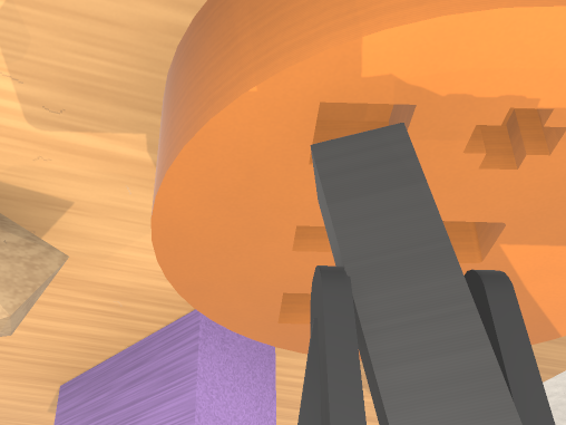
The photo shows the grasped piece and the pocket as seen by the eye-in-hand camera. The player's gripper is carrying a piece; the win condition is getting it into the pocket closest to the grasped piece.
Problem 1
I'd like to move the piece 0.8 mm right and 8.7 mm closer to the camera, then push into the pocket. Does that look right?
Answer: Not yet. That move goes the wrong way. Tilt the piece's back end 10 degrees left, pivoting on its tip. Turn it 12 degrees clockwise, as seen from its back end. Move the piece 0.8 mm right and 8.7 mm farther from the camera. Then push it straight in.
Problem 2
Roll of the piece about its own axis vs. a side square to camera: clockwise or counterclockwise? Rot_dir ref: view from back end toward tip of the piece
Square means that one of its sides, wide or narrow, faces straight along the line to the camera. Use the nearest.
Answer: clockwise
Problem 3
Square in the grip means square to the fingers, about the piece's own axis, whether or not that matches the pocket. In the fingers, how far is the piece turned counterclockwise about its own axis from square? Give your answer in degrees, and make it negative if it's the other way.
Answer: 12
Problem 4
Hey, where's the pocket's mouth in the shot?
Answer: (359, 136)
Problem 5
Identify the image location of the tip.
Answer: (357, 161)
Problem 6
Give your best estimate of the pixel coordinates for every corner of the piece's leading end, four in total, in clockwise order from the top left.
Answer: (313, 144), (399, 123), (397, 177), (320, 195)
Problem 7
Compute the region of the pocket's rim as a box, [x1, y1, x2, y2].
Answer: [308, 102, 416, 166]
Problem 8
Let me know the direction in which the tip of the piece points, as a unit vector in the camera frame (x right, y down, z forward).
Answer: [-0.14, -0.83, 0.53]
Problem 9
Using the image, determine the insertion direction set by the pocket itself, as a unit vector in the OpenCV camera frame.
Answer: [0.02, -0.86, 0.52]
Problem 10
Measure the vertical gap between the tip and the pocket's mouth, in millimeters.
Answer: 12.9 mm
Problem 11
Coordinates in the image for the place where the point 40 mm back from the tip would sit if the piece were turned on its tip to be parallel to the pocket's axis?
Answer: (380, 391)
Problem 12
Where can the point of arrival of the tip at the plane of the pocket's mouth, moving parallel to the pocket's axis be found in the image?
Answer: (351, 104)
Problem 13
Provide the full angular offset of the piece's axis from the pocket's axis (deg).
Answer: 10 degrees
